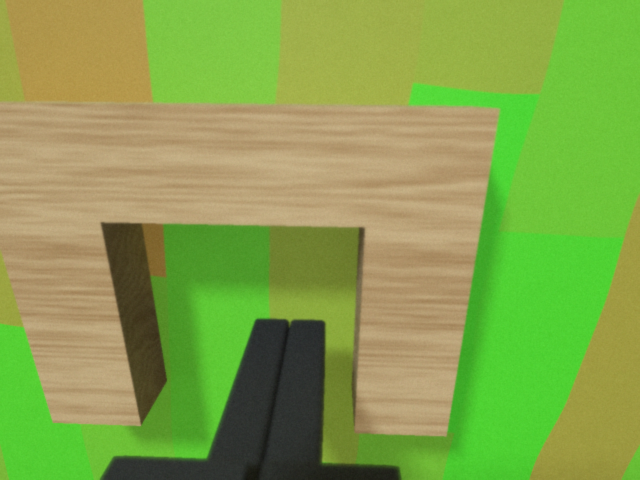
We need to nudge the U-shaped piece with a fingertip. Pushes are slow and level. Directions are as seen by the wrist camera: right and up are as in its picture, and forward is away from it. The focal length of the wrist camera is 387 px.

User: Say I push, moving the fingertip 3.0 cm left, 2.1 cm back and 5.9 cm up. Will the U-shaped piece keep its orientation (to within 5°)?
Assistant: Yes.

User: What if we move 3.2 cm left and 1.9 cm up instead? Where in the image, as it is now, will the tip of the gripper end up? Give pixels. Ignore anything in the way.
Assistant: (170, 275)

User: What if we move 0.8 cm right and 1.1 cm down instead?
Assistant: (321, 388)

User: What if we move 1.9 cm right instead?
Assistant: (362, 346)

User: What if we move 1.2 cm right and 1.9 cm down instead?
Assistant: (335, 419)
